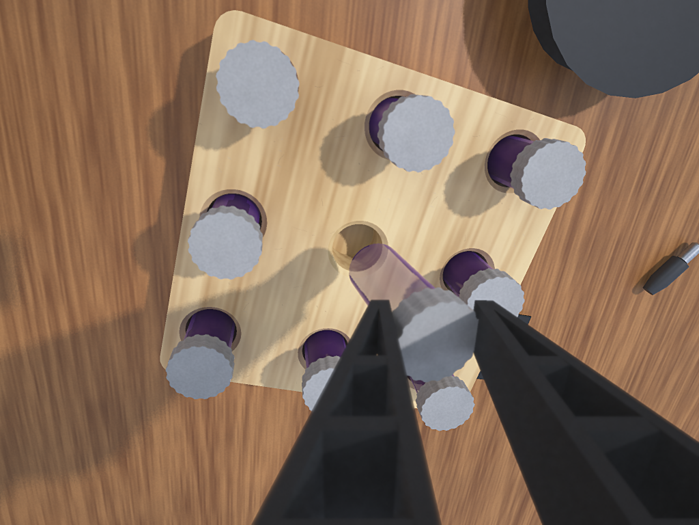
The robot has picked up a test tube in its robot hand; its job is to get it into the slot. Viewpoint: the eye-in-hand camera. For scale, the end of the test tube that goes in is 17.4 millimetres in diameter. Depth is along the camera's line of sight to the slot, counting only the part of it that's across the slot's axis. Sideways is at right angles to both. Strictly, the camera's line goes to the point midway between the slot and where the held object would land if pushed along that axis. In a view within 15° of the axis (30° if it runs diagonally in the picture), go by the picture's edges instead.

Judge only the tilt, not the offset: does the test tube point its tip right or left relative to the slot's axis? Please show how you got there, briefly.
Tip at (373, 267)
30 mm back along its center line: (412, 312)
If it were straight, that would be at (396, 313)
The difference has a component of 15.4 px right
At about 3.83 px/mm, that's 15.4 / 3.83 = 4.0 mm
Its tail end leans asin(4.0 / 30) = 8° that way, so its tip points left
So: Left
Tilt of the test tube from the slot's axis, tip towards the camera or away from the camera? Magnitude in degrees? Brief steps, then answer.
Tip at (373, 267)
30 mm back along its center line: (412, 312)
If it were straight, that would be at (396, 313)
The difference has a component of 6.1 px away from the camera
At about 3.24 px/mm, that's 6.1 / 3.24 = 1.9 mm
Its tail end leans asin(1.9 / 30) = 4° that way, so its tip points towards the camera
So: 4° towards
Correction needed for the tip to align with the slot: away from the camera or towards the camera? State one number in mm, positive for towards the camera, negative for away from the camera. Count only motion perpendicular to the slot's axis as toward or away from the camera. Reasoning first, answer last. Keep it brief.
Tip at (373, 267), slot at (358, 250)
Gap along the axis ≈ 25.7 mm
Pushed straight in, it lands at (360, 240)
Its miss has a component of 7.7 px towards the camera
Scale that way ≈ 2.44 px/mm
Offset = 7.7 / 2.44 = 3.2 mm
So: -3.2
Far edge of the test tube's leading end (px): (382, 286)
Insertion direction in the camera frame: [-0.14, -0.39, 0.91]
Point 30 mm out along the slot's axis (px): (373, 284)
